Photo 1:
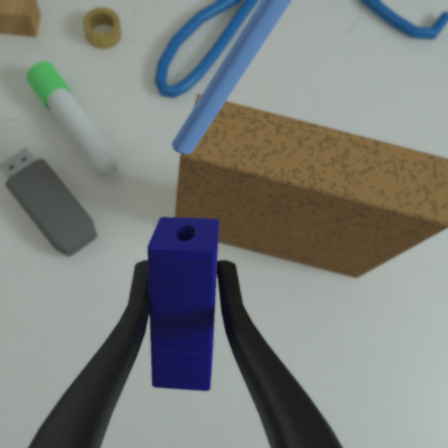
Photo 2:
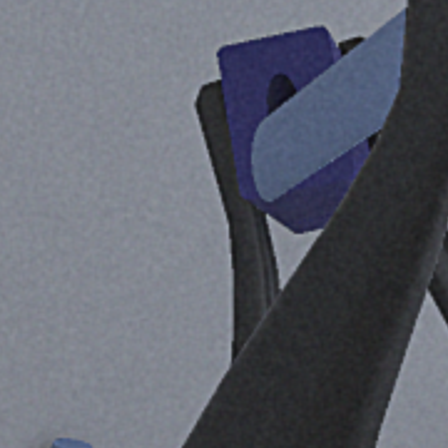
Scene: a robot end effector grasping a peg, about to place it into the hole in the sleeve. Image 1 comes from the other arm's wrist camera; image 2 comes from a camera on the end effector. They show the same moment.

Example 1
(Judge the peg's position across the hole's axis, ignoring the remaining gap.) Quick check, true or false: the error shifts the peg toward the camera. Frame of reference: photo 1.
True

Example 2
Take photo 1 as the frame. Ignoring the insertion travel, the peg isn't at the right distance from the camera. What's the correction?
Move it farther from the camera.

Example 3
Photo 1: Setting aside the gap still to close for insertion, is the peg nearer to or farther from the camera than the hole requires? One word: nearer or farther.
nearer

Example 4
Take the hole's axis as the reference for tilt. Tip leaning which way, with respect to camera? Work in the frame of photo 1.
Away from the camera.

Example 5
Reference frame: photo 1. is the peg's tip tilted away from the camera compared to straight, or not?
yes

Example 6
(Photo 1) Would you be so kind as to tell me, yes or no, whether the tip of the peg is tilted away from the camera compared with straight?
Yes

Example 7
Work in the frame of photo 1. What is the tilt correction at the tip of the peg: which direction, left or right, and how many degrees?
Right, 33°

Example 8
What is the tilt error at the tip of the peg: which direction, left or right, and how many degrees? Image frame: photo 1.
Left, 33°

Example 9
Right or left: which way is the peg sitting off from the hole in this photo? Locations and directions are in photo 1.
left
